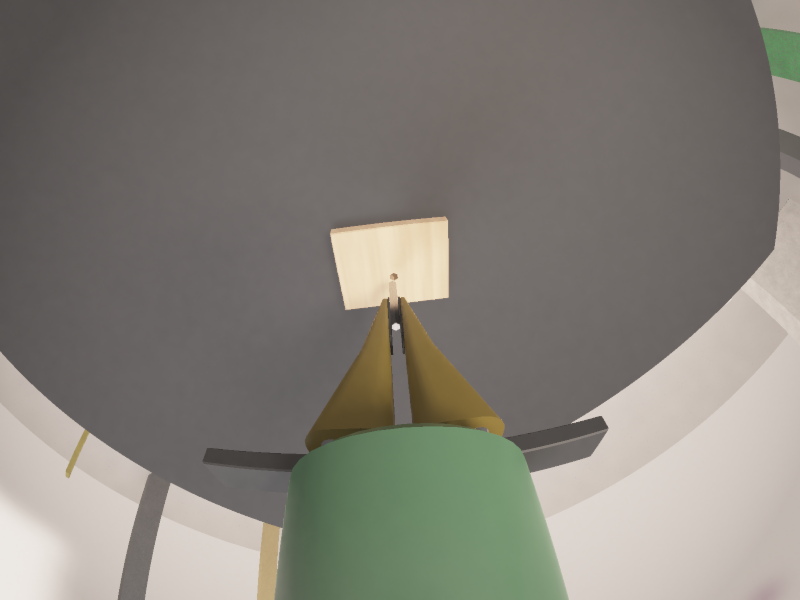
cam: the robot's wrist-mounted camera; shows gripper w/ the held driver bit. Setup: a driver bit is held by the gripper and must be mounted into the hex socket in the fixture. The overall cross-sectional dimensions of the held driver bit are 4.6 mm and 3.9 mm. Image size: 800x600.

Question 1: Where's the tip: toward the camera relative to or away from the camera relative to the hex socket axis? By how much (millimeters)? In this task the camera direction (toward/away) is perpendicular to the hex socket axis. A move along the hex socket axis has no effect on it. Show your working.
Tip at (392, 284), hex socket at (393, 276)
Gap along the axis ≈ 8.9 mm
Pushed straight in, it lands at (391, 275)
Its miss has a component of 1.4 px toward the camera
Scale that way ≈ 1.53 px/mm
Offset = 1.4 / 1.53 = 0.9 mm
Answer: 0.9 mm toward
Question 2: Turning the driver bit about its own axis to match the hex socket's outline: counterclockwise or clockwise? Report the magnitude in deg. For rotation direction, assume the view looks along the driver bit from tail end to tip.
Can't tell exactly from this view: probably between 26 degrees clockwise and 8 degrees counterclockwise. A closer look or another angle would help.
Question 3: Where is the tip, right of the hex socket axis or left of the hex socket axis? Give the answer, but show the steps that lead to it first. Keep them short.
Tip at (392, 284), hex socket at (393, 276)
Gap along the axis ≈ 8.9 mm
Pushed straight in, it lands at (391, 275)
Its miss has a component of 2.4 px left
Scale that way ≈ 1.77 px/mm
Offset = 2.4 / 1.77 = 1.4 mm
Answer: left
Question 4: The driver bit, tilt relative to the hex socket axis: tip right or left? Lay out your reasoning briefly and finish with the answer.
Tip at (392, 284)
30 mm back along its center line: (394, 315)
If it were straight, that would be at (397, 317)
The difference has a component of 1.9 px left
At about 2.18 px/mm, that's 1.9 / 2.18 = 0.9 mm
Its tail end leans asin(0.9 / 30) = 2° that way, so its tip points right
Answer: right
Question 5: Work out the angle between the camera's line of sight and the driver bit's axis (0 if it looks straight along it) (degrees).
28
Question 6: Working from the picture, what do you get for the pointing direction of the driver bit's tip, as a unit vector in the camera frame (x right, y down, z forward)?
[-0.06, -0.52, 0.85]
